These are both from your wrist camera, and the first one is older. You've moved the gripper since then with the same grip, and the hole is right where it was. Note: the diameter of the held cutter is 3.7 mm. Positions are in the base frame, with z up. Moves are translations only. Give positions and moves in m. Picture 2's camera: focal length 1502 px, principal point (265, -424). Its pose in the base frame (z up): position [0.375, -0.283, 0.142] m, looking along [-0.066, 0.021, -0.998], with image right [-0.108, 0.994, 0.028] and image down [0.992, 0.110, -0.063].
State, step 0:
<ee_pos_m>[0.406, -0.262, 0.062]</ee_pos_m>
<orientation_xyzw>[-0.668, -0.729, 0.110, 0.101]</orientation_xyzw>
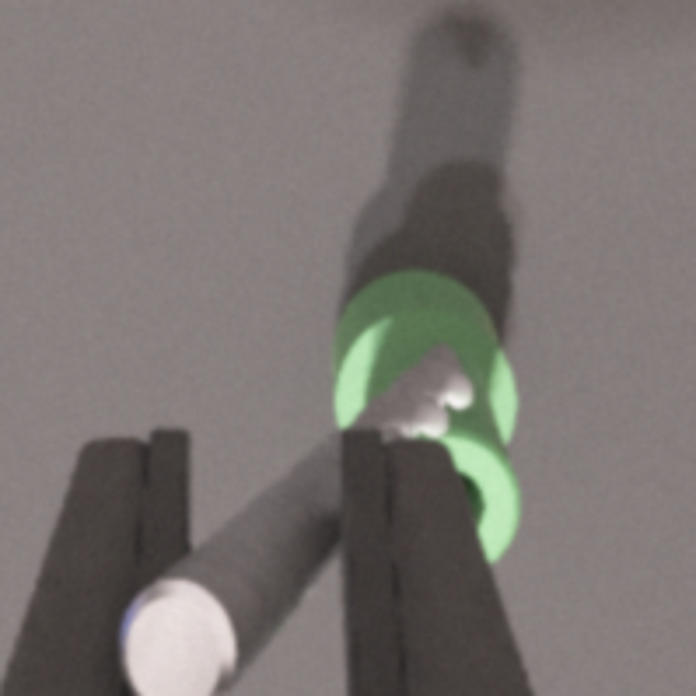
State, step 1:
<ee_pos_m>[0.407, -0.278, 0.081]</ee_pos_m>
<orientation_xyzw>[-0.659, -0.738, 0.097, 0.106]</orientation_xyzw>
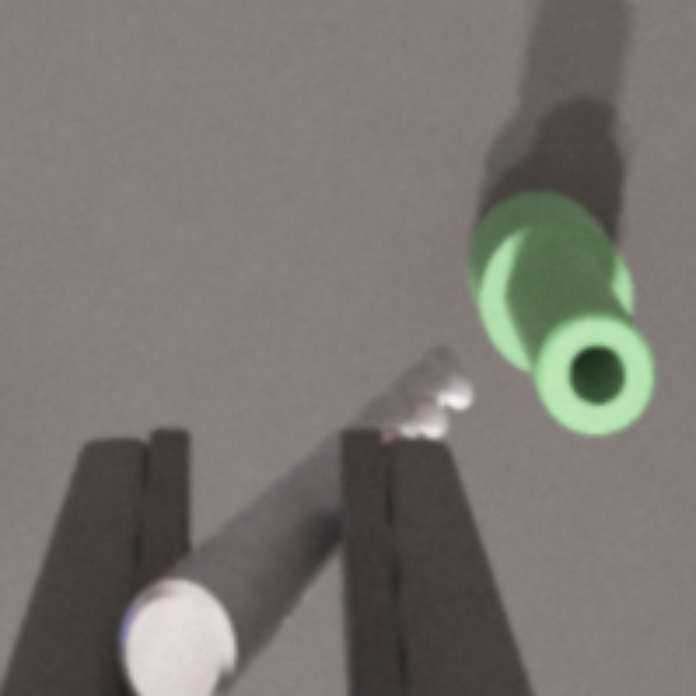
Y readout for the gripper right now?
-0.278 m

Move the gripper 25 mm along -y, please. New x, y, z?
[0.407, -0.303, 0.081]

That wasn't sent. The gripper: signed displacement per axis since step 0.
[0.001, -0.016, 0.019]
